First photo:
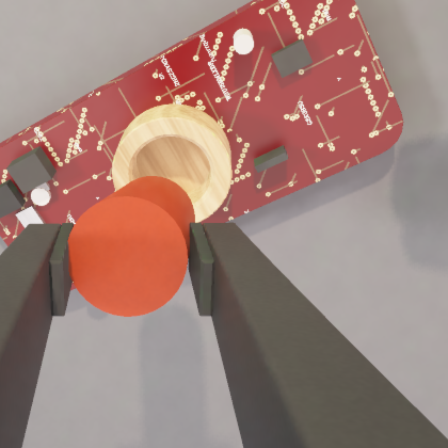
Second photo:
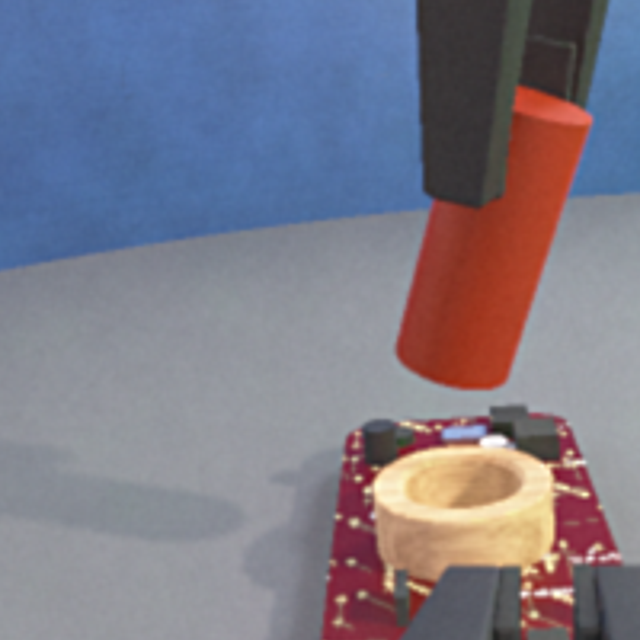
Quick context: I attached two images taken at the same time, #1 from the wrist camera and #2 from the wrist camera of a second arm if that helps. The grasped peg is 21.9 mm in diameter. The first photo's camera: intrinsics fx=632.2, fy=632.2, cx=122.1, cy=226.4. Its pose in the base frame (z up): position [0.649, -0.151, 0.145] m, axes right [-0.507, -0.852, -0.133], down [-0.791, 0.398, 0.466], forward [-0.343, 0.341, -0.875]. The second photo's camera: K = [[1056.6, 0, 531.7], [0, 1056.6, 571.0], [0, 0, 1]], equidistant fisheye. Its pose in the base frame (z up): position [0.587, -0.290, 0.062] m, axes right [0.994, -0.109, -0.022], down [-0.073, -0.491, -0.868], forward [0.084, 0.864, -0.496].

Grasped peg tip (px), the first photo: (152, 218)
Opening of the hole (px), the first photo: (171, 175)
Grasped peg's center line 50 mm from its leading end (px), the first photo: (126, 256)
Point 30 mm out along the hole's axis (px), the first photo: (163, 223)
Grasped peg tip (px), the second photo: (452, 360)
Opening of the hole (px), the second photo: (462, 480)
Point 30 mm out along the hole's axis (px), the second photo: (453, 328)
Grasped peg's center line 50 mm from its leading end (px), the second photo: (528, 104)
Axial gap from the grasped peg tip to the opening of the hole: 22.6 mm
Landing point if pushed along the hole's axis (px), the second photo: (458, 471)
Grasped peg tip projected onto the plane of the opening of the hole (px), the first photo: (159, 182)
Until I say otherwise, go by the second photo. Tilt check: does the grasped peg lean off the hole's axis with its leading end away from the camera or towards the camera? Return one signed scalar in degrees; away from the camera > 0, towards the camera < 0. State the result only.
+9.0
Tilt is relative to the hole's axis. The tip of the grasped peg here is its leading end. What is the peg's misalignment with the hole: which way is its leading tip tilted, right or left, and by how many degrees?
Left, 16.9 degrees
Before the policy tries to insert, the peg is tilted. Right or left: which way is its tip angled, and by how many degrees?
Left, 16.9 degrees
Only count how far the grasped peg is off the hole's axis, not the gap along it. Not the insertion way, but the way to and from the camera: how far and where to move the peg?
4.1 mm closer to the camera
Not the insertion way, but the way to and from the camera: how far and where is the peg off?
4.1 mm too far from the camera
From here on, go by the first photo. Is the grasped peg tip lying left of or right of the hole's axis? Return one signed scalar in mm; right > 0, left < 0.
-2.9
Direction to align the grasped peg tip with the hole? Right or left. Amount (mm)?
Right, 2.9 mm
